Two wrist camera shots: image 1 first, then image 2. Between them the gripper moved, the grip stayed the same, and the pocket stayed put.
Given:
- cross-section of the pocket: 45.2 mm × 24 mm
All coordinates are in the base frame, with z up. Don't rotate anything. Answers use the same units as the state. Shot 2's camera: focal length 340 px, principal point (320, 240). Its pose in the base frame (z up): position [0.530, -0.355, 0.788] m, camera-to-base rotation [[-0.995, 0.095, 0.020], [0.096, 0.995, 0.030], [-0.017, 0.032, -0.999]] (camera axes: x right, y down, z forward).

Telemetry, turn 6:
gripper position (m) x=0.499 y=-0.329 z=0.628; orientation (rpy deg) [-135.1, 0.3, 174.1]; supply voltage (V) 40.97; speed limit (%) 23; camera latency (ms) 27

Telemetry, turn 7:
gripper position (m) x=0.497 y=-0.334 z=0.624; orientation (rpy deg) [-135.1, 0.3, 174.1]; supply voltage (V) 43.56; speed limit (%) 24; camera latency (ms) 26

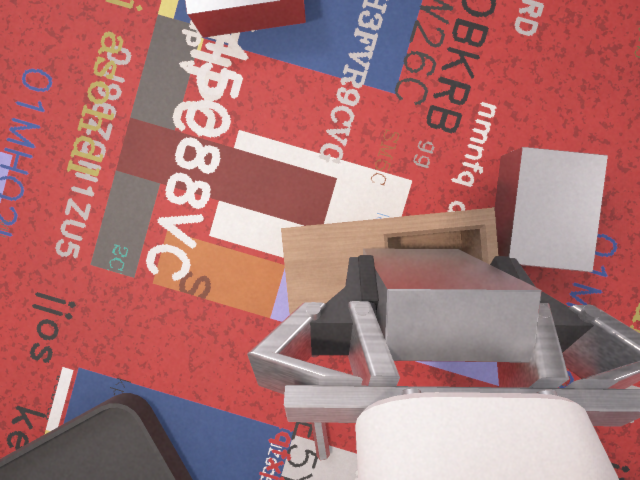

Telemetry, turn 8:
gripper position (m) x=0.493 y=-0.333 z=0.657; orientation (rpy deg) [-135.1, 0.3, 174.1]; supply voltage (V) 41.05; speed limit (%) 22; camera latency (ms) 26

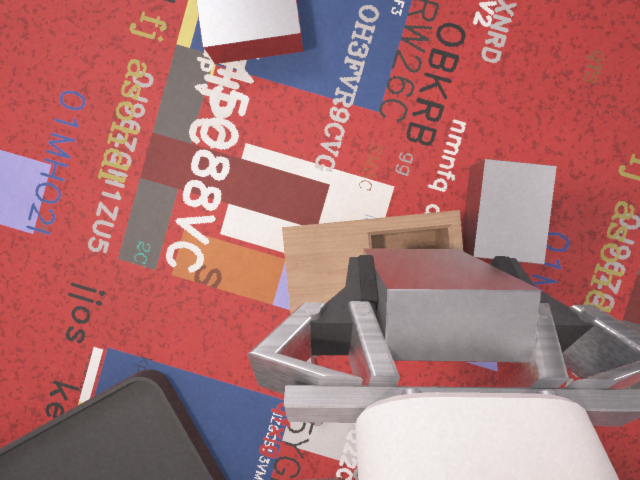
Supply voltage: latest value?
41.05 V
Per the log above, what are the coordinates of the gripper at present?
x=0.493 y=-0.333 z=0.657
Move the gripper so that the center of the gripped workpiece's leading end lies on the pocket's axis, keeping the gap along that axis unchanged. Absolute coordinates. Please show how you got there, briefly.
Now at x=0.493 y=-0.333 z=0.657
Move by x=-0.012 y=-0.005 z=0.000
x: 0.493 - 0.012 = 0.481
y: -0.333 - 0.005 = -0.338
z: 0.657 + 0.000 = 0.657
Answer: x=0.481 y=-0.338 z=0.657
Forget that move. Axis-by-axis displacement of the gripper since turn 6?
x=-0.006 y=-0.004 z=0.029
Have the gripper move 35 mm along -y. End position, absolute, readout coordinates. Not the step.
x=0.493 y=-0.368 z=0.657
